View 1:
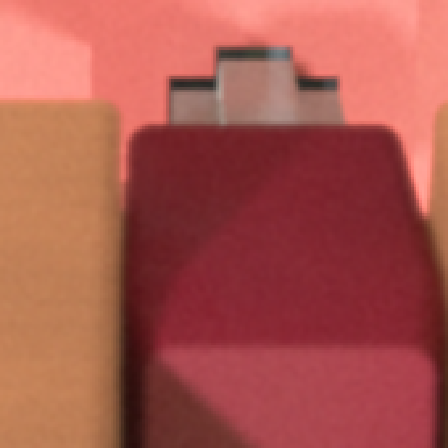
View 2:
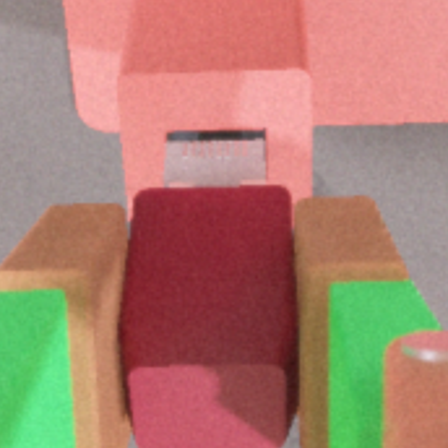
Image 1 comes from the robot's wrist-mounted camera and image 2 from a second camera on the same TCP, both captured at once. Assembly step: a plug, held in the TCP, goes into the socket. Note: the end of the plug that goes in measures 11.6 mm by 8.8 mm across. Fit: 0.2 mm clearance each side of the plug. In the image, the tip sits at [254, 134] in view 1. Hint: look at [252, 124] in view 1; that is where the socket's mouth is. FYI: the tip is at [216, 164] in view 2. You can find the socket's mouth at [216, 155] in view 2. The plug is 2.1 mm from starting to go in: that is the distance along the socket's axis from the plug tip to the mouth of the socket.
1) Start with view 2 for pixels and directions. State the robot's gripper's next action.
It's lined up and straight, so slide it straight in.
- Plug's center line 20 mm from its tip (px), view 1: [267, 250]
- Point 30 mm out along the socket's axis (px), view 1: [274, 306]
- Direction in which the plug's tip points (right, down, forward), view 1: [0.00, -0.20, 0.98]
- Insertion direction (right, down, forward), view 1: [0.00, -0.20, 0.98]
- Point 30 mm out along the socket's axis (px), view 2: [211, 303]
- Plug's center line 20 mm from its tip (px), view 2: [213, 259]
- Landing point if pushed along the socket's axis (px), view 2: [216, 155]
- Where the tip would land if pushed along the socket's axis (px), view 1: [253, 124]
